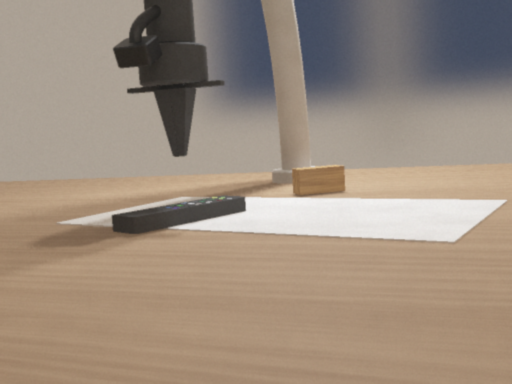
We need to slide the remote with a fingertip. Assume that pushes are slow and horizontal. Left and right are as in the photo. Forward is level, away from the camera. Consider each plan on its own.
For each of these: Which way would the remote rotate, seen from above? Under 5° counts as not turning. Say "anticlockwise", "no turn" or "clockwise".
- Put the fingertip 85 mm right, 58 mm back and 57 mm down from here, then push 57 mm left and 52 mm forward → anticlockwise
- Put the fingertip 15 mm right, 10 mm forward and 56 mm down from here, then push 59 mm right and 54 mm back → clockwise
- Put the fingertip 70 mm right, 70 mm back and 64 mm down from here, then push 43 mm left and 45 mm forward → anticlockwise
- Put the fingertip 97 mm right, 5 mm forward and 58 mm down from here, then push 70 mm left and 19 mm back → anticlockwise
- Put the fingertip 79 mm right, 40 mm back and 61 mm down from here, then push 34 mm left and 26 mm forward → anticlockwise
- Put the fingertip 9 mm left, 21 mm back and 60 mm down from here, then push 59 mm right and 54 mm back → clockwise
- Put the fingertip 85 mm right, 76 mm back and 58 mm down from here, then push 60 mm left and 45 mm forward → anticlockwise
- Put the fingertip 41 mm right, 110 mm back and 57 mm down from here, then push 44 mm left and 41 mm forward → clockwise
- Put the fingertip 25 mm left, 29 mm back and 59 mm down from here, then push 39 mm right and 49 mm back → anticlockwise
